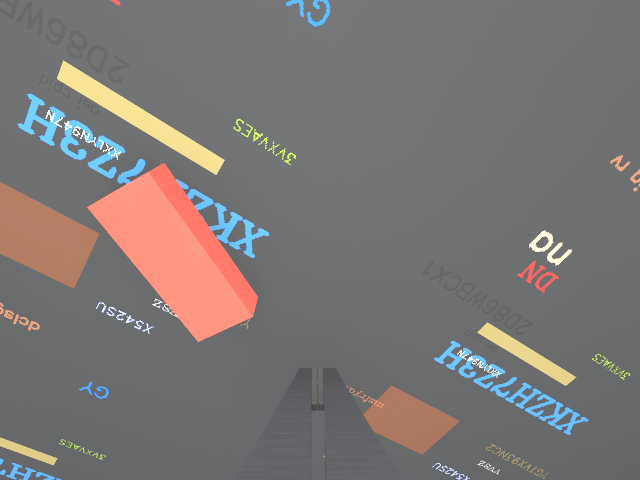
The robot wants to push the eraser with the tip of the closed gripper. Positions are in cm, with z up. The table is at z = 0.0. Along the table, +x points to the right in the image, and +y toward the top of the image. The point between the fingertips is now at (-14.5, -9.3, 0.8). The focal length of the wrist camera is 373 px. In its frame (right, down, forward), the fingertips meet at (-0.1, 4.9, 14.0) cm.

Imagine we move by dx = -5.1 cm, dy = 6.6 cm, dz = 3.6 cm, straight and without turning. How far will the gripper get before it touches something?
All the way
